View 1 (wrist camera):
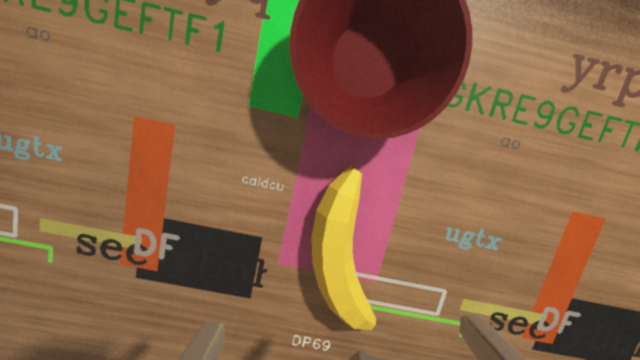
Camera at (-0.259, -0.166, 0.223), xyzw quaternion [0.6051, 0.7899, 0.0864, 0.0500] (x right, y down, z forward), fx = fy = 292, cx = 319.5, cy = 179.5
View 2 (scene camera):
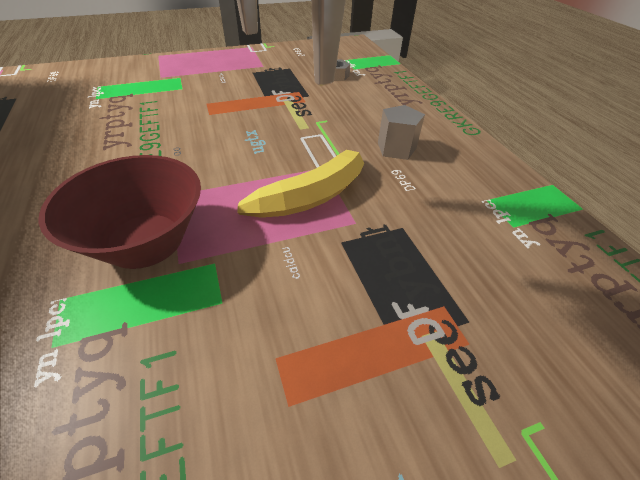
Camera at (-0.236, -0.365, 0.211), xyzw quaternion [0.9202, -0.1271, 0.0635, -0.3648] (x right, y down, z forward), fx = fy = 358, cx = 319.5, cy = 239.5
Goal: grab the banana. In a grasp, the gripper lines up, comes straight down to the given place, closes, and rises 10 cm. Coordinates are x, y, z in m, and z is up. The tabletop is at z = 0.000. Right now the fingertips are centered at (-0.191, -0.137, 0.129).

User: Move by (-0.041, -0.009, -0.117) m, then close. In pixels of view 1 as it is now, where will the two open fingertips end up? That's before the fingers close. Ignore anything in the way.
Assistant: (270, 165) and (388, 164)

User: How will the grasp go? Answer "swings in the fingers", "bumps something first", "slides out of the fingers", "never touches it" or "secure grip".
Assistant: never touches it
